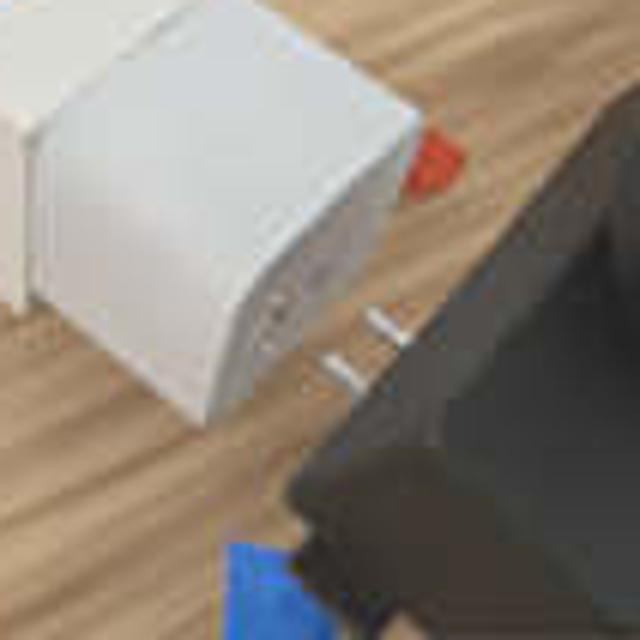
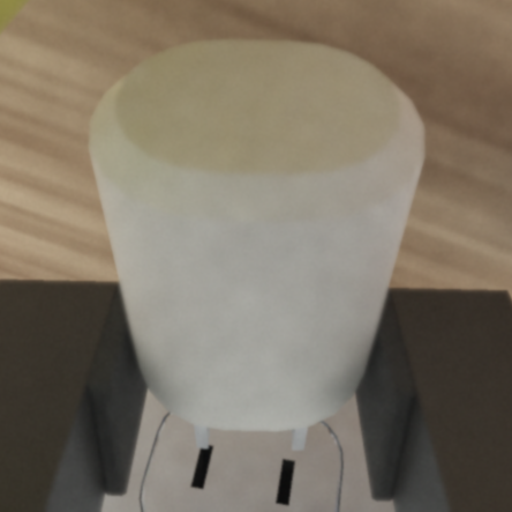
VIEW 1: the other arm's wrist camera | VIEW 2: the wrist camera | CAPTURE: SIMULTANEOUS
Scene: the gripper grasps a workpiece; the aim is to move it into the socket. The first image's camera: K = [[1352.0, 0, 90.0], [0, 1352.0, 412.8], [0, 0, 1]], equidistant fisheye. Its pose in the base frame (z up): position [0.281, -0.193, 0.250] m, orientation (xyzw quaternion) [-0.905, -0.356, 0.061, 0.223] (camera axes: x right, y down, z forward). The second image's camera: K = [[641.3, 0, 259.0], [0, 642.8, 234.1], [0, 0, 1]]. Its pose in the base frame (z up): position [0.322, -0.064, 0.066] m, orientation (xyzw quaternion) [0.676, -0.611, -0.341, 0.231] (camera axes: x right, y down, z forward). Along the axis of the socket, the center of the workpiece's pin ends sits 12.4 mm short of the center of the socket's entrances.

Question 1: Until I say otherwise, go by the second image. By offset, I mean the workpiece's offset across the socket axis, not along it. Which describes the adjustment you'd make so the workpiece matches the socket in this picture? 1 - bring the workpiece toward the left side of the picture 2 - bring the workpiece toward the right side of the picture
1
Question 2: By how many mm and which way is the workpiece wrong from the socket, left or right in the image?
0.9 mm right
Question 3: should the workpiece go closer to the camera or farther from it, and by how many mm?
closer to the camera, 1.4 mm
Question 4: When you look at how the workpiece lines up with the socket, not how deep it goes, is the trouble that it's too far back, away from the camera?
Yes
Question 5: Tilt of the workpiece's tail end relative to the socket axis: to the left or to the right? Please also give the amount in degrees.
0 degrees
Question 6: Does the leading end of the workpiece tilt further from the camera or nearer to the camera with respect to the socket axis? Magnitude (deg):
0 degrees
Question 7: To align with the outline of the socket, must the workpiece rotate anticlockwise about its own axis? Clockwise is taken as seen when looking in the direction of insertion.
no
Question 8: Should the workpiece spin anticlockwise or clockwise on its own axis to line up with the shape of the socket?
clockwise
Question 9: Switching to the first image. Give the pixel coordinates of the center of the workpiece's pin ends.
(345, 340)
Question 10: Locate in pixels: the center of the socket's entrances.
(300, 295)
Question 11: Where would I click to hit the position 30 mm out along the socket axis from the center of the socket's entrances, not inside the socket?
(420, 390)
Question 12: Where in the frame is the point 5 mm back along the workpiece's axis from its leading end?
(365, 355)
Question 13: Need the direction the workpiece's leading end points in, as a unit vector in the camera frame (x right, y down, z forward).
[-0.74, -0.62, 0.27]
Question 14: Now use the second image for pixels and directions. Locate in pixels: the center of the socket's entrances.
(243, 473)
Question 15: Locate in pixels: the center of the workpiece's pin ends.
(250, 427)
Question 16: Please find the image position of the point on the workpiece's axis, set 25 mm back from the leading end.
(253, 324)
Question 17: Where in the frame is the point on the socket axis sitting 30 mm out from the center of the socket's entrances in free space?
(244, 371)
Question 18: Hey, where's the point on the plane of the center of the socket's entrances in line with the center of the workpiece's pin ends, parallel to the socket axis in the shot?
(249, 464)
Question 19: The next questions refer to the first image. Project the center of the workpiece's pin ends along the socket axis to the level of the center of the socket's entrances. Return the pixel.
(296, 301)
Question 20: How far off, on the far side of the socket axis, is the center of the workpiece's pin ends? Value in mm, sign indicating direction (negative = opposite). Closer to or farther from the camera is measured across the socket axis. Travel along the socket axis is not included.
1.0
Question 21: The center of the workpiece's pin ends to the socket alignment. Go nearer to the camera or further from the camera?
nearer
